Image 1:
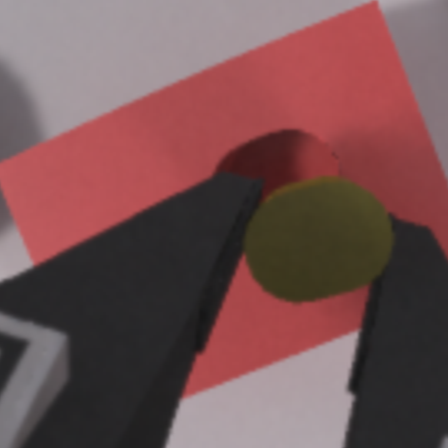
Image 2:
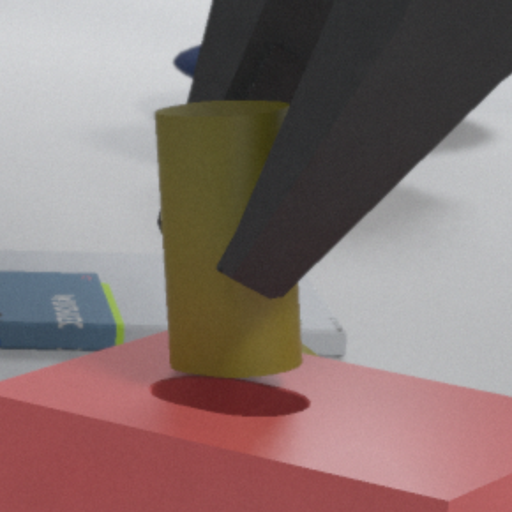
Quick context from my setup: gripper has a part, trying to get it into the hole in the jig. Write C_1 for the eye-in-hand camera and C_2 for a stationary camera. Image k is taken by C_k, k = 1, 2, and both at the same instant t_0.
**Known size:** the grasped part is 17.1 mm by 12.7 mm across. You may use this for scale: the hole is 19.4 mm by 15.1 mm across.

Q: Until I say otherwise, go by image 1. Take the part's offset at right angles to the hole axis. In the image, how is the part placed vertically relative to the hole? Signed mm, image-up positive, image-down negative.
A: -5.2 mm
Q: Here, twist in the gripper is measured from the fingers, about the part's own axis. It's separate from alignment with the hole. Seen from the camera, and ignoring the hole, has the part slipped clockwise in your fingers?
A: No
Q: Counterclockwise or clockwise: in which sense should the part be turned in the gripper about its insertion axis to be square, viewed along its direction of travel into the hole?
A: Clockwise
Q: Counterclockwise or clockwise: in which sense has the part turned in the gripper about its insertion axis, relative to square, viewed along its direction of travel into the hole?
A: Counterclockwise
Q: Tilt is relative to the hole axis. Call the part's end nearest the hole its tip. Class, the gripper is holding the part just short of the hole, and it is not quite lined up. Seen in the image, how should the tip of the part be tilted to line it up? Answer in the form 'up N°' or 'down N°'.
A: up 4°
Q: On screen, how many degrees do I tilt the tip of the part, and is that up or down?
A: 4°, up
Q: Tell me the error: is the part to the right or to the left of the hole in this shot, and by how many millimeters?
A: To the right, 5.8 millimeters
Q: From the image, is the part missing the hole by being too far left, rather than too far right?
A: No
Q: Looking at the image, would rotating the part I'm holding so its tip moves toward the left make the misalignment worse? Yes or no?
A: Yes
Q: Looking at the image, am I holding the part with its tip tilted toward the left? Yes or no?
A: Yes
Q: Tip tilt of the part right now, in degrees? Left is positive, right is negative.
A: +6°
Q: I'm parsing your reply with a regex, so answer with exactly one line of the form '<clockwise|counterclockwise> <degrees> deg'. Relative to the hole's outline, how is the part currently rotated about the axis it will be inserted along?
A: clockwise 8 deg
